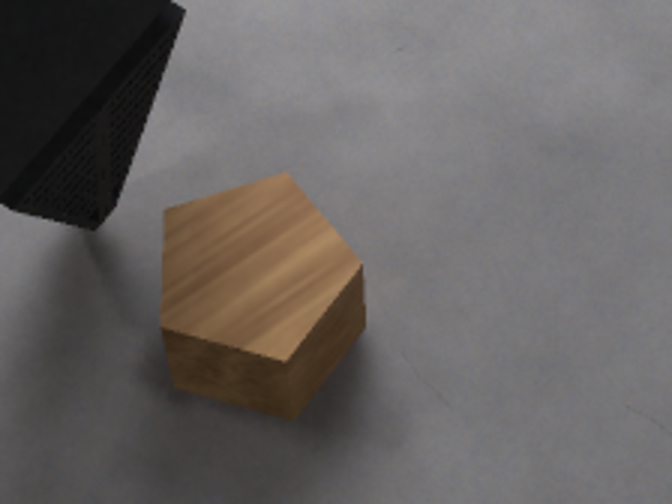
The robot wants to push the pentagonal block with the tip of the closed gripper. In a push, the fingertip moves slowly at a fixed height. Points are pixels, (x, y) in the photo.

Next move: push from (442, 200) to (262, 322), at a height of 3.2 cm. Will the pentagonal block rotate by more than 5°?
Yes.
